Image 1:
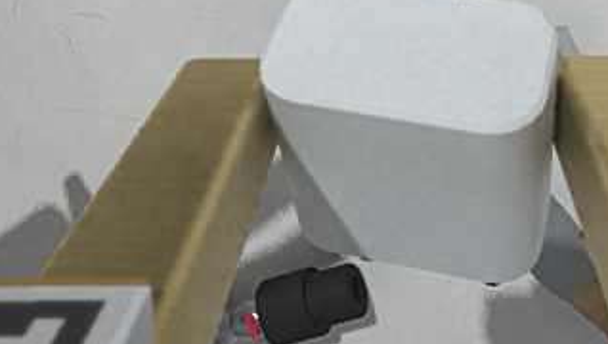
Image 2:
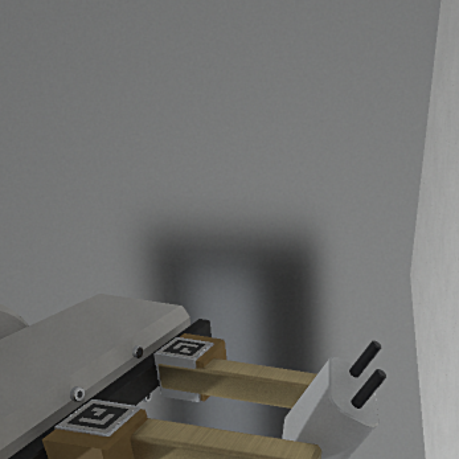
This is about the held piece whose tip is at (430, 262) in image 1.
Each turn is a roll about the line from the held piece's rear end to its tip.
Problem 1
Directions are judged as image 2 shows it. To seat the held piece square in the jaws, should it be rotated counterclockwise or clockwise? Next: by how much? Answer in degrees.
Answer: 14 degrees clockwise
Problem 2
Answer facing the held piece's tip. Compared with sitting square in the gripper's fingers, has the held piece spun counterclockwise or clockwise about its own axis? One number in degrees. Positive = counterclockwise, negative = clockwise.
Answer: 14
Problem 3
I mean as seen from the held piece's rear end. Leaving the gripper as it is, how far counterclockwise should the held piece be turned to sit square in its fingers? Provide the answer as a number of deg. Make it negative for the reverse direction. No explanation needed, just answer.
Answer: 14
